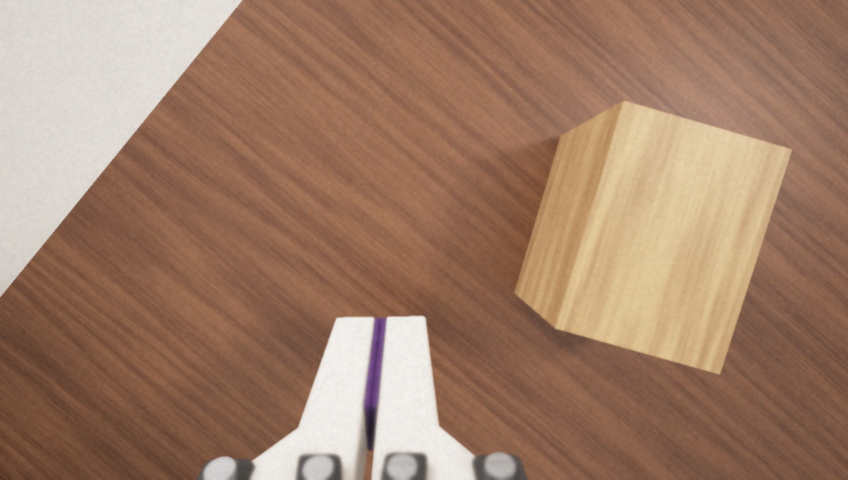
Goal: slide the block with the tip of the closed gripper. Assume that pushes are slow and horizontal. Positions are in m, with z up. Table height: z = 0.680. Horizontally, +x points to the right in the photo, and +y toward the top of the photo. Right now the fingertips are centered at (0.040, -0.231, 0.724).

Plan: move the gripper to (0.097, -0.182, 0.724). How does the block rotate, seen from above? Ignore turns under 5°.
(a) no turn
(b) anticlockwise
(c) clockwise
c

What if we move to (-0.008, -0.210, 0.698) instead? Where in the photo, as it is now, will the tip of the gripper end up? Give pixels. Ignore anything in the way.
(222, 246)

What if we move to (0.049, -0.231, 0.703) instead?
(418, 319)

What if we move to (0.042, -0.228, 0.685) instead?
(399, 297)

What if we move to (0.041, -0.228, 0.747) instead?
(378, 356)

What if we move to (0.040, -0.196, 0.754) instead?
(366, 184)

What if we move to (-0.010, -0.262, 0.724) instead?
(177, 463)
